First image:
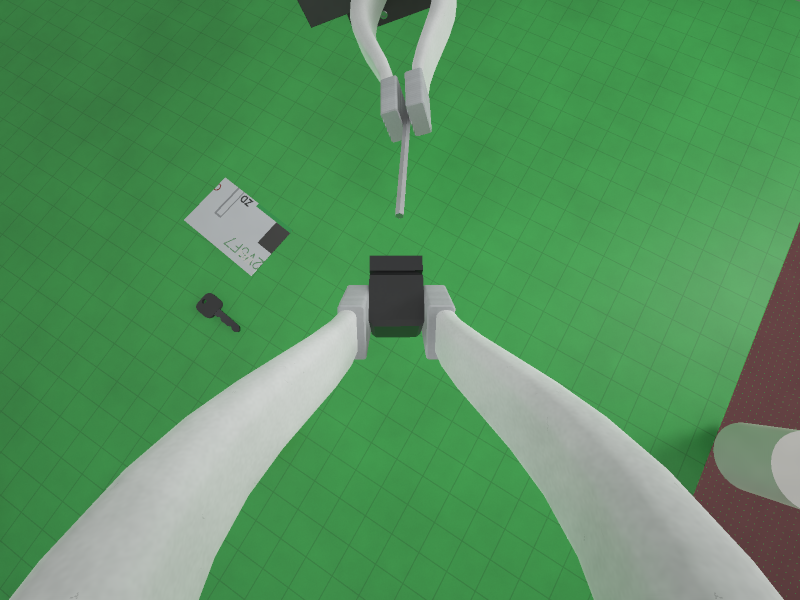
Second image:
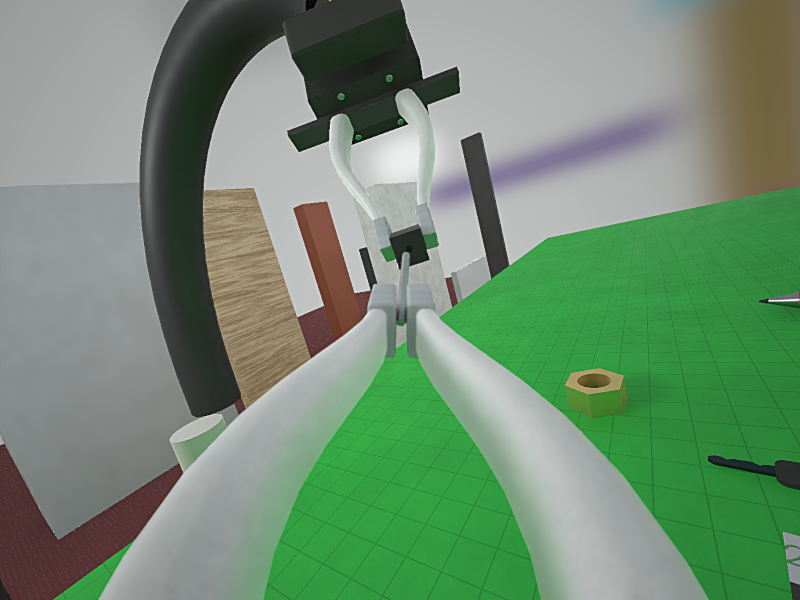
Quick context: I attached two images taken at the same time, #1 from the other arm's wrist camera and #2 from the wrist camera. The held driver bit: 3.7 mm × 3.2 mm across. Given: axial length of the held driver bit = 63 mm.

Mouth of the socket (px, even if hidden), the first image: (395, 267)
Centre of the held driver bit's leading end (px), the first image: (399, 216)
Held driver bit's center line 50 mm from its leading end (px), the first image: (406, 130)
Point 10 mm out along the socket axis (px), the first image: (395, 242)
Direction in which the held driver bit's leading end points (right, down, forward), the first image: [-0.07, 0.88, -0.47]
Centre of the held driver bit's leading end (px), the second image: (406, 255)
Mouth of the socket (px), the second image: (409, 249)
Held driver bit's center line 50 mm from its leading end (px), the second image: (402, 303)
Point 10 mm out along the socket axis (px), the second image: (409, 252)
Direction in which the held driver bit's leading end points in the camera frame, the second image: [0.05, -0.47, 0.88]
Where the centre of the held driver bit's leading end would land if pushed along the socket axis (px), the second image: (406, 248)
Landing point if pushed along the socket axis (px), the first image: (400, 265)

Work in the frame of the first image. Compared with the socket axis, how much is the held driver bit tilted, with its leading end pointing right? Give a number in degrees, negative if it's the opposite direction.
-4

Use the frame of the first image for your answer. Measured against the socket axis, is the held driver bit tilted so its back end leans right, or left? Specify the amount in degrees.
Right, 4°

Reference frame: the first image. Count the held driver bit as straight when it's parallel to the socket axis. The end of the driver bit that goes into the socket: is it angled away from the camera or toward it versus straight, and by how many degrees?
Toward the camera, 9°

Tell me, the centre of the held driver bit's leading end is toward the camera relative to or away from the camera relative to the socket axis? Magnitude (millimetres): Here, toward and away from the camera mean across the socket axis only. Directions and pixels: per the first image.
Toward, 1.2 mm

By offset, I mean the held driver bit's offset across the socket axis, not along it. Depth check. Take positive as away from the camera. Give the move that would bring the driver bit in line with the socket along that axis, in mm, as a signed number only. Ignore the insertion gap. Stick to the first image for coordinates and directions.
+1.2

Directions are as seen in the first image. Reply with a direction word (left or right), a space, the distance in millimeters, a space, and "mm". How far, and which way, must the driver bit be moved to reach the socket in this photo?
left 1.6 mm

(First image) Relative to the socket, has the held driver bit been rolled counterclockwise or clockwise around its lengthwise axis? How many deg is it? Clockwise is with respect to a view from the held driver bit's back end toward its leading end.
Can't tell exactly from this view: probably between 11° clockwise and 25° counterclockwise. A closer look or another angle would help.

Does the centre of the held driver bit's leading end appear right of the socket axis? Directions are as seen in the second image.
No
